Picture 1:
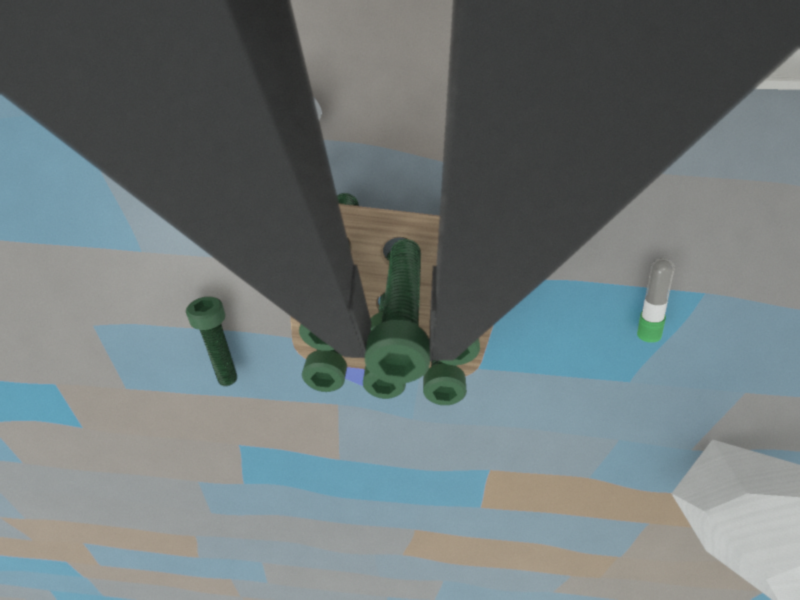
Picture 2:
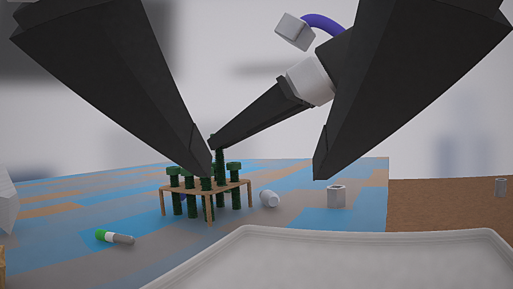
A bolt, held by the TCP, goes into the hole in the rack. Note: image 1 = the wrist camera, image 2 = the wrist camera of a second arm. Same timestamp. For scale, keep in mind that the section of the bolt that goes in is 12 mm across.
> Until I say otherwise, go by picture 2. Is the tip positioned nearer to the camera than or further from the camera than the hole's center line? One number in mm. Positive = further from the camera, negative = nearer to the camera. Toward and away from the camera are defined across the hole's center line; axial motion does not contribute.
-3.0
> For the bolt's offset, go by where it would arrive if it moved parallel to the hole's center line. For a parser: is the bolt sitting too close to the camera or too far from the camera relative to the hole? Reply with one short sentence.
It is too close to the camera.
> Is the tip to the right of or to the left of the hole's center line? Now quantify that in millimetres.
left, 0.3 mm
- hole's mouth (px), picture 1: (399, 253)
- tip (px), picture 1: (406, 251)
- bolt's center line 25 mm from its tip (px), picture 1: (402, 290)
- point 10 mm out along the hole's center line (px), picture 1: (397, 267)
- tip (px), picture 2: (221, 185)
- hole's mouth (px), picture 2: (221, 185)
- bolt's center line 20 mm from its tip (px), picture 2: (220, 167)
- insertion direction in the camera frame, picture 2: [0.06, 1.00, 0.03]
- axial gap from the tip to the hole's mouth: 0.8 mm
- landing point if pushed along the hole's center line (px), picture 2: (221, 185)
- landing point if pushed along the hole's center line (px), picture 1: (406, 250)
